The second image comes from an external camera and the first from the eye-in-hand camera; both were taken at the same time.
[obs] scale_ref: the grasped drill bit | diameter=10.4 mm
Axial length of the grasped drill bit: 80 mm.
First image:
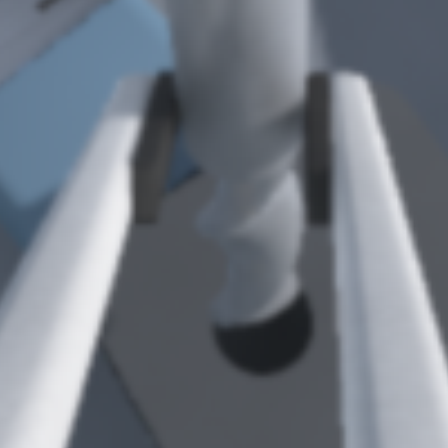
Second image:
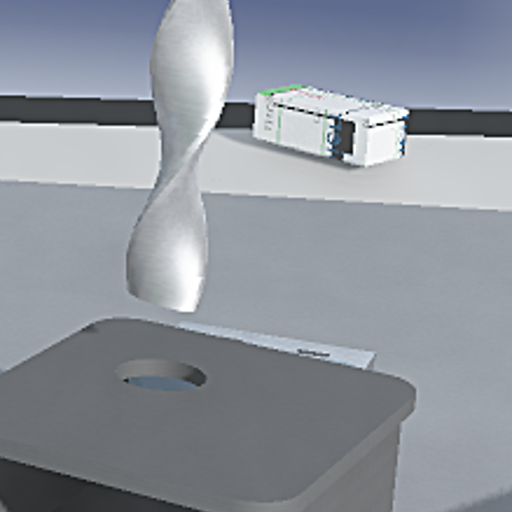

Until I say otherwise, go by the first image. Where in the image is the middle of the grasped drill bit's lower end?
(252, 299)

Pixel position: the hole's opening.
(263, 322)

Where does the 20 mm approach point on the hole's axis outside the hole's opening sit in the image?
(260, 271)

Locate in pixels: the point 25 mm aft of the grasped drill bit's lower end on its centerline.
(248, 213)

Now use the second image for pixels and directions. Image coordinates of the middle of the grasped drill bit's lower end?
(161, 300)

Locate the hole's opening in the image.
(160, 374)

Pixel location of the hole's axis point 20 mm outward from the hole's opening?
(172, 225)

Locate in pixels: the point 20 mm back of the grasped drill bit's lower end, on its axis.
(180, 149)

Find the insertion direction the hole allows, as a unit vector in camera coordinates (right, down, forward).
[-0.05, 0.97, 0.23]

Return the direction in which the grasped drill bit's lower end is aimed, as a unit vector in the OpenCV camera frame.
[-0.10, 0.97, 0.21]

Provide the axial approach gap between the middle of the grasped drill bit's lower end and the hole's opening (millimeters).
9.7

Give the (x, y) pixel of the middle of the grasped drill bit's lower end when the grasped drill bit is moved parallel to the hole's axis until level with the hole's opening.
(156, 372)

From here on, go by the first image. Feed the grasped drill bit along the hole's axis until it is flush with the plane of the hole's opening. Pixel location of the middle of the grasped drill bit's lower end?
(254, 322)

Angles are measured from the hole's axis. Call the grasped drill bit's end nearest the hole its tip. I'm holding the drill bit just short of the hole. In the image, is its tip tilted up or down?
Down

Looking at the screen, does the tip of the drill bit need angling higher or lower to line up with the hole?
Higher
